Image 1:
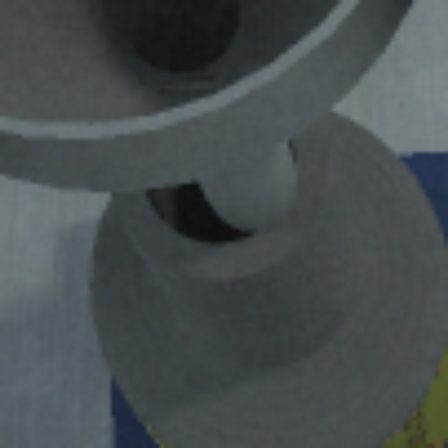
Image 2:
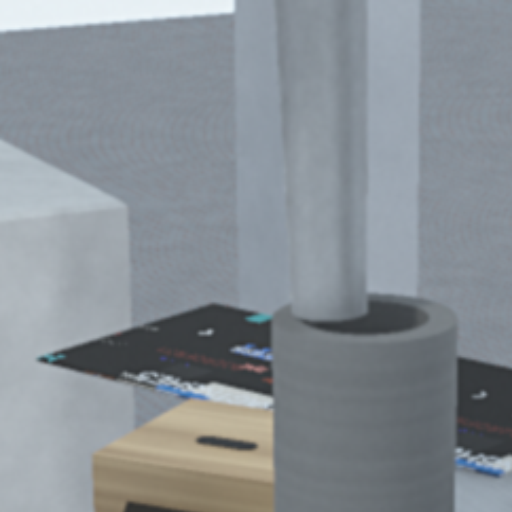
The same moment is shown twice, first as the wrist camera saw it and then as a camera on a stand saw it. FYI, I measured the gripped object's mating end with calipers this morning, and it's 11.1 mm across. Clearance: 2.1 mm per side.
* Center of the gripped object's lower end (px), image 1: (252,184)
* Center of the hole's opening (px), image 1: (217,163)
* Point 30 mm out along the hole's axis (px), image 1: (164,40)
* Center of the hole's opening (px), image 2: (364,317)
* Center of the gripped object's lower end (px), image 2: (329,311)
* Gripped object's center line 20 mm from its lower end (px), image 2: (325,143)
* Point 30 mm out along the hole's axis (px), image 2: (365,63)
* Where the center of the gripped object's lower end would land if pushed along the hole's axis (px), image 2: (329,316)
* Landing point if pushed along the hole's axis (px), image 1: (253,186)
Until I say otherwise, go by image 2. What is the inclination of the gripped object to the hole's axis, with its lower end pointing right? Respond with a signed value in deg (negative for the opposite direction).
1
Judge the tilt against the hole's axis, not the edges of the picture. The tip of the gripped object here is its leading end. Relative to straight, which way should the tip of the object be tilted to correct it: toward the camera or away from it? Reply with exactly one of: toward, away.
away
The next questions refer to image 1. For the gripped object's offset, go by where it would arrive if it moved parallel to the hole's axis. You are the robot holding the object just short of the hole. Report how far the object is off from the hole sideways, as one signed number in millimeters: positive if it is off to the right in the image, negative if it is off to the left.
+2 mm
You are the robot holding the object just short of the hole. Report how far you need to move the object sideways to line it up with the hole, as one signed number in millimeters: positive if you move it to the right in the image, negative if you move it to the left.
-2 mm
